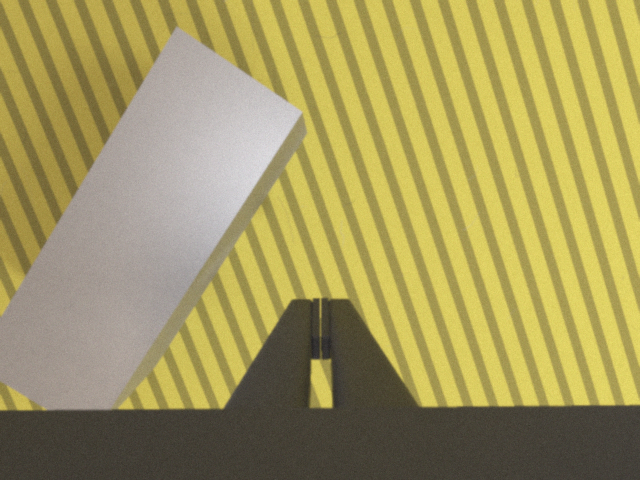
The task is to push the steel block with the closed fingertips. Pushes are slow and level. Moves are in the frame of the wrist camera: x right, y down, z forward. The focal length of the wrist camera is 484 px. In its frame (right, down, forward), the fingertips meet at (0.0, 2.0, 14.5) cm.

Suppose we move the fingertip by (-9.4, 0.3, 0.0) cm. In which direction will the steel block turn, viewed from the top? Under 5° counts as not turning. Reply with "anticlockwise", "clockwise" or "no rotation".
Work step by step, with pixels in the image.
The push goes from (320, 307) to (7, 319).
In the image, it goes mostly left.
The center of mass is at (163, 232). Projected to the push's height, it's at (142, 238).
The push's line passes below the center of mass.
Pushing left, below the center of mass, turns it clockwise.
Answer: clockwise

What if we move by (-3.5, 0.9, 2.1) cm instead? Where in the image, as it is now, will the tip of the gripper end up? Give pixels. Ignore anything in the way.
(217, 325)

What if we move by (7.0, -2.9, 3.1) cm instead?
(512, 216)
